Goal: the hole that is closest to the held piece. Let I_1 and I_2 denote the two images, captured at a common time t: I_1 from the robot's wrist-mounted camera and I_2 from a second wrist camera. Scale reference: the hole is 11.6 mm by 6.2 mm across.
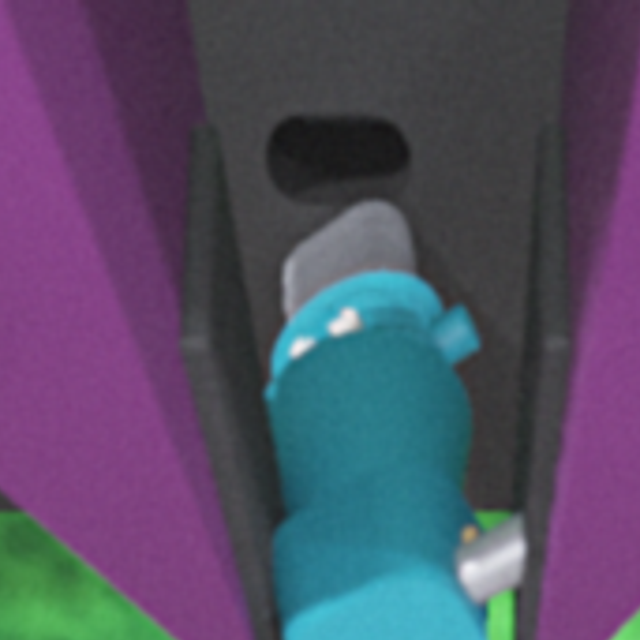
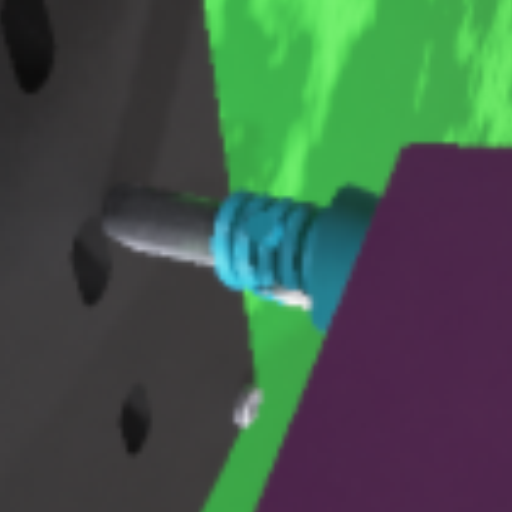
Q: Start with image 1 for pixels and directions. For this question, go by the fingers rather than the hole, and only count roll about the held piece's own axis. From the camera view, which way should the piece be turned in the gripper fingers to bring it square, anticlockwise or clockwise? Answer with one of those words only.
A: clockwise
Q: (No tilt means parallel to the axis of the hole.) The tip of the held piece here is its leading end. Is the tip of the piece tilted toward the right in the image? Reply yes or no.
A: no
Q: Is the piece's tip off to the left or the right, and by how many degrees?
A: The left, 6°
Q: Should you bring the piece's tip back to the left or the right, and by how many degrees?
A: The right, 6°
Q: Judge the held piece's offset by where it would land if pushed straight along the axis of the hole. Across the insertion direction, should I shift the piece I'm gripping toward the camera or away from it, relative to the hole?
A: I should shift it toward the camera.
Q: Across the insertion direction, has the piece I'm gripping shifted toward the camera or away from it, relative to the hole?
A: It has shifted away from the camera.
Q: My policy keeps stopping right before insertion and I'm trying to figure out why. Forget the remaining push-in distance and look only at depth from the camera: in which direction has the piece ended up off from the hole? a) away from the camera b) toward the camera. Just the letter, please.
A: a
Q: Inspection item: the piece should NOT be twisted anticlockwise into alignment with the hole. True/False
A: True
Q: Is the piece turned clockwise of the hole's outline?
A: No.
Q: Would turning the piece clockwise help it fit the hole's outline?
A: Yes.
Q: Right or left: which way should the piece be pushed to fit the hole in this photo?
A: It should be pushed to the left.
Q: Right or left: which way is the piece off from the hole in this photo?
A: It's off to the right.
